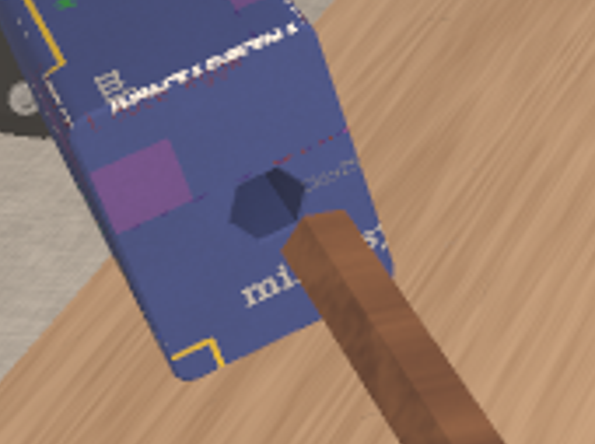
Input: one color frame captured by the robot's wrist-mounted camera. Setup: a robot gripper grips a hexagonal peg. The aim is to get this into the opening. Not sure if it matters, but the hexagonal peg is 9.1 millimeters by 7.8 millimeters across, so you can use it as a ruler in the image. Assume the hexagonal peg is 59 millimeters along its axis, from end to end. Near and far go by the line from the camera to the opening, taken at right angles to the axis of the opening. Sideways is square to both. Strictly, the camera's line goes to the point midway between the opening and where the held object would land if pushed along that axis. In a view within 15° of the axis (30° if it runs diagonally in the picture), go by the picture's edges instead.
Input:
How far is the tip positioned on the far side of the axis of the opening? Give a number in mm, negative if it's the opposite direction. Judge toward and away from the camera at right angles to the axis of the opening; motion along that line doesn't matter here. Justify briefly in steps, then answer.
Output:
Tip at (321, 242), opening at (269, 206)
Gap along the axis ≈ 20.0 mm
Pushed straight in, it lands at (257, 148)
Its miss has a component of 54.2 px closer to the camera
Scale that way ≈ 7.11 px/mm
Offset = 54.2 / 7.11 = 7.6 mm
So: -7.6
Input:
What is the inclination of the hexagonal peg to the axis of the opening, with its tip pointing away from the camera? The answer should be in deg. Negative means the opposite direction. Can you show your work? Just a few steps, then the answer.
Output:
If it were straight, the hexagonal peg would be seen about 39° from end-on
It's seen about 41° from end-on
Its tail end leans 41 - 39 = 2° farther from the camera, so its tip points closer to the camera
So: -2
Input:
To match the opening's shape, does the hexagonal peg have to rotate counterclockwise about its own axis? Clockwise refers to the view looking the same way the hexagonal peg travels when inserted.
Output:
yes
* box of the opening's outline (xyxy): [232, 172, 305, 239]
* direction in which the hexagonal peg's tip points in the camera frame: [-0.44, -0.51, 0.74]
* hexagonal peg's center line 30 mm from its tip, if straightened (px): (436, 413)
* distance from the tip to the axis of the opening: 8.0 mm
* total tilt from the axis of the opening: 2°
